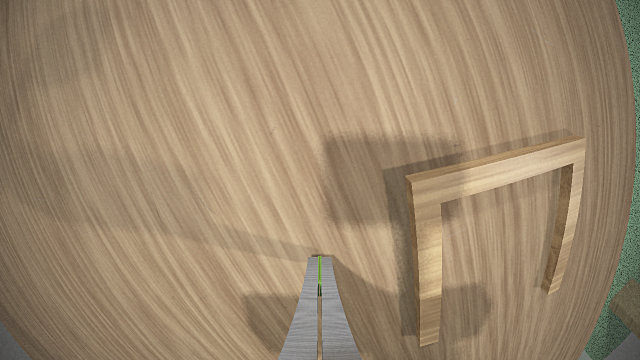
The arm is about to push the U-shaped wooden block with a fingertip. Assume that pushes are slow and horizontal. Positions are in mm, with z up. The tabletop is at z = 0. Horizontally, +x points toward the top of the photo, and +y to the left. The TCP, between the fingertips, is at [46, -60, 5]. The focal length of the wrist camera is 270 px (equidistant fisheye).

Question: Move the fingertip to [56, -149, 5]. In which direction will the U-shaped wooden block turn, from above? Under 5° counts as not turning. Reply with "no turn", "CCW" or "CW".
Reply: no turn

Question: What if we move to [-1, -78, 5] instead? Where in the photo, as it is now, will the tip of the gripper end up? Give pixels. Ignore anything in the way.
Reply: [346, 317]

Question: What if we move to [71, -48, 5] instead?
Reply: [296, 222]

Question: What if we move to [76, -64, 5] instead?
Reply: [327, 215]

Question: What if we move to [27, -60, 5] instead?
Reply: [319, 286]
